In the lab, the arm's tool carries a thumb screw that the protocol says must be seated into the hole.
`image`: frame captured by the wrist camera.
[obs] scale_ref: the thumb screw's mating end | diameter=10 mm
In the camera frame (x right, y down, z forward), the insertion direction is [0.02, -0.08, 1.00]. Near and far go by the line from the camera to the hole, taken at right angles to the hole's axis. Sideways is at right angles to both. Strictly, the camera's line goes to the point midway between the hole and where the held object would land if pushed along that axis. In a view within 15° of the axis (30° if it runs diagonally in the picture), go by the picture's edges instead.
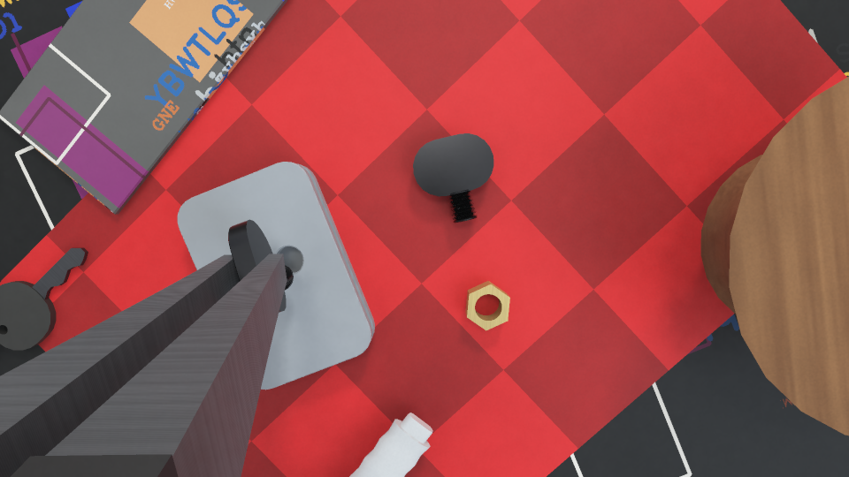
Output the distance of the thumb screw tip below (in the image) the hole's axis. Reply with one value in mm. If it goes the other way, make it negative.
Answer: +4.7

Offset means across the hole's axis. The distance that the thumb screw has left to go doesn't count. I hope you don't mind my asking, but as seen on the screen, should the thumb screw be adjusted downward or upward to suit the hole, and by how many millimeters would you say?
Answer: Upward, 4.7 mm

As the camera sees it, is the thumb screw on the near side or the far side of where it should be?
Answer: the far side

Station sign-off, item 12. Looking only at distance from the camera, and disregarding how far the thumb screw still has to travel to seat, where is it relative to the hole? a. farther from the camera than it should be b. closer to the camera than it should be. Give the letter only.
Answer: a

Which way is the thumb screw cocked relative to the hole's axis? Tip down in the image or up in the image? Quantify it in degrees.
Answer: down, 16°
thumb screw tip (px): (280, 278)
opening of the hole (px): (288, 260)
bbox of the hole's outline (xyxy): [274, 246, 302, 274]
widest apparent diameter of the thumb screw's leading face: 27 px
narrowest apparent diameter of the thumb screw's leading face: 25 px
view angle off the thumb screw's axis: 20°
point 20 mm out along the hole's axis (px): (271, 267)
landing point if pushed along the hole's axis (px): (289, 273)
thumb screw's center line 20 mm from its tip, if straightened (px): (260, 288)
